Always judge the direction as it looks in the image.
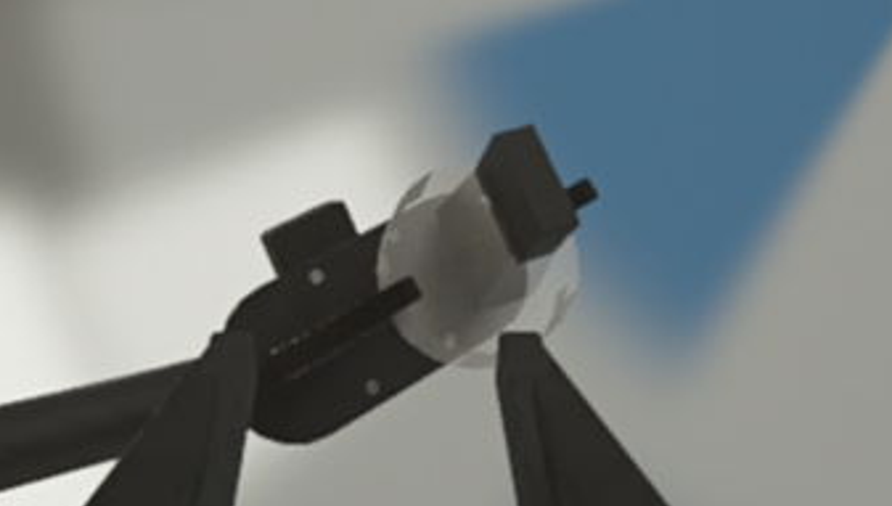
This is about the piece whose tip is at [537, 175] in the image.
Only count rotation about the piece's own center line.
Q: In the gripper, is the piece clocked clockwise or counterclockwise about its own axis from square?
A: Clockwise
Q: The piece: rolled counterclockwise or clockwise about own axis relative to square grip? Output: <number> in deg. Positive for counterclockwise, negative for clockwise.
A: -11
